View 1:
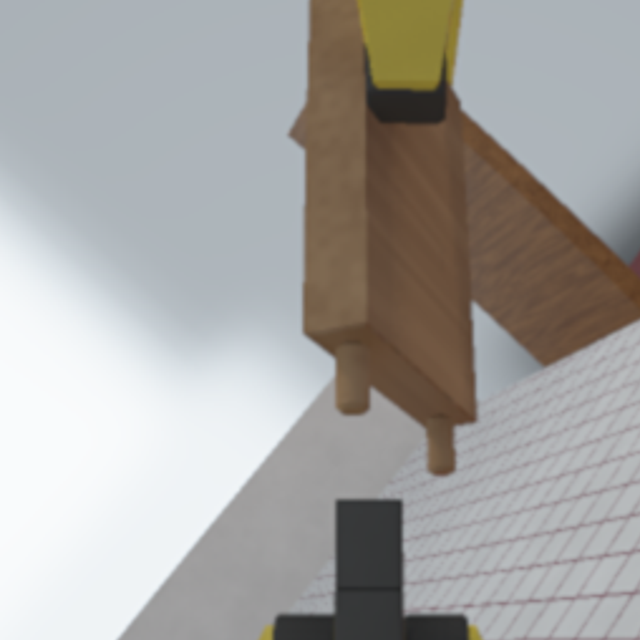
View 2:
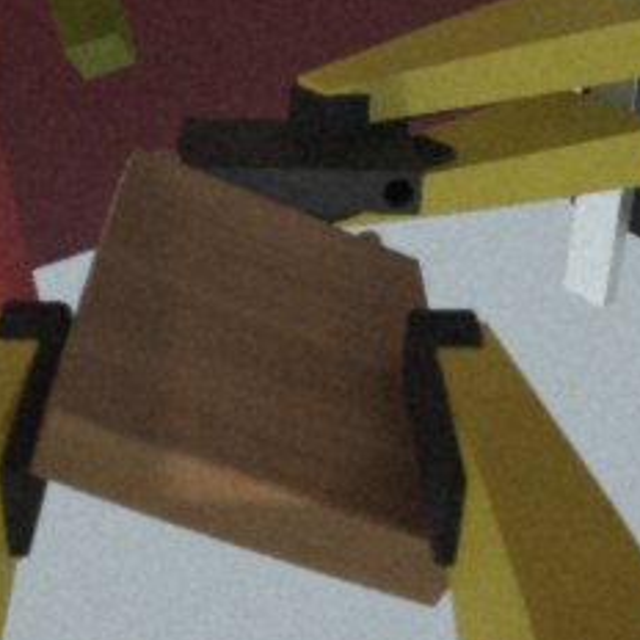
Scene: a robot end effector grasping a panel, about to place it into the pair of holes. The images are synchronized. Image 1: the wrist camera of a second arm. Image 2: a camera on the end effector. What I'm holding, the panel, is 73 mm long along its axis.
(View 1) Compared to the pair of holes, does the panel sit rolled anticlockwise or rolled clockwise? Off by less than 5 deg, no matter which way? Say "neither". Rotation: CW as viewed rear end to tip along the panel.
clockwise
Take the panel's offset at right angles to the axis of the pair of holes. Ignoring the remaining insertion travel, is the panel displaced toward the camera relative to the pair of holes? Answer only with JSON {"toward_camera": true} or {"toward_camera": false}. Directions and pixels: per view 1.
{"toward_camera": false}
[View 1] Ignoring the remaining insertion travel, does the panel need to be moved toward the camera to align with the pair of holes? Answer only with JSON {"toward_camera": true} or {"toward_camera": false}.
{"toward_camera": true}
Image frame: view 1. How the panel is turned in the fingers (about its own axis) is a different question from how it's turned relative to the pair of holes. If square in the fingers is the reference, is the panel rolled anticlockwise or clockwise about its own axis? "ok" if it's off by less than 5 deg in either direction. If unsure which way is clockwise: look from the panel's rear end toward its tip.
clockwise
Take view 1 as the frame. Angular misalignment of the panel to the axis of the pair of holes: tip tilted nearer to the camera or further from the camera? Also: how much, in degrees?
nearer, 1 deg
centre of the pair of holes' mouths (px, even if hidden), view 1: (372, 532)
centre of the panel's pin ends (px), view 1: (402, 446)
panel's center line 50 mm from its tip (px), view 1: (395, 145)
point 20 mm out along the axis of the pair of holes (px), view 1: (372, 390)
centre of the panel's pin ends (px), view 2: (268, 201)
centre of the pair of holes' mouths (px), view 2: (297, 191)
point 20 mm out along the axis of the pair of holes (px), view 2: (300, 245)
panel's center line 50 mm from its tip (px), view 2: (260, 388)
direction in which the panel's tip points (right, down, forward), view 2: [0.01, -0.41, 0.91]
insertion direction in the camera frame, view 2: [-0.01, -0.40, 0.92]
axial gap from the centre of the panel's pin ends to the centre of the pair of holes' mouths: 13 mm
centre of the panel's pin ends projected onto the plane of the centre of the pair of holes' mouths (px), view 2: (268, 167)
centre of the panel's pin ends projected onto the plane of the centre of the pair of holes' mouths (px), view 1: (402, 539)
